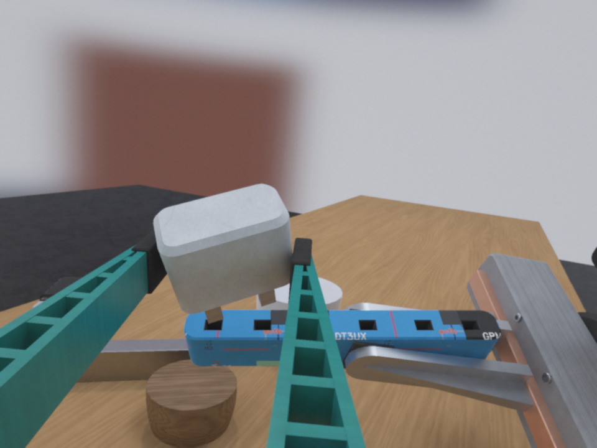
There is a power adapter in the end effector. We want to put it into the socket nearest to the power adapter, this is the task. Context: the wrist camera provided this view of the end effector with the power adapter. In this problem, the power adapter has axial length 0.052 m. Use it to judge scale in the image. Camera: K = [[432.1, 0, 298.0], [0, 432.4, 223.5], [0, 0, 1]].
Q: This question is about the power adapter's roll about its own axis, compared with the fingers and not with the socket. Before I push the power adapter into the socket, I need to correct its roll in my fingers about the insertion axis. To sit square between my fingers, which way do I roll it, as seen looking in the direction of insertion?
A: Clockwise
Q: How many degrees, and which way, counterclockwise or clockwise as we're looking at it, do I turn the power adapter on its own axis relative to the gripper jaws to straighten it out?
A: 25 degrees clockwise
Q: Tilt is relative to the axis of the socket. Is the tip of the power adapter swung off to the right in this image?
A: Yes.
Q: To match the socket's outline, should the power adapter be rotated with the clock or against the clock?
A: with
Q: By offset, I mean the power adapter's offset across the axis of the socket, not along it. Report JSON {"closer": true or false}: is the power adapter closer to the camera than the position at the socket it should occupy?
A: {"closer": true}
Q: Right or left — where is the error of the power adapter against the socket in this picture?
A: Right
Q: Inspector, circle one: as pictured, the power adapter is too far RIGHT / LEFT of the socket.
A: Right
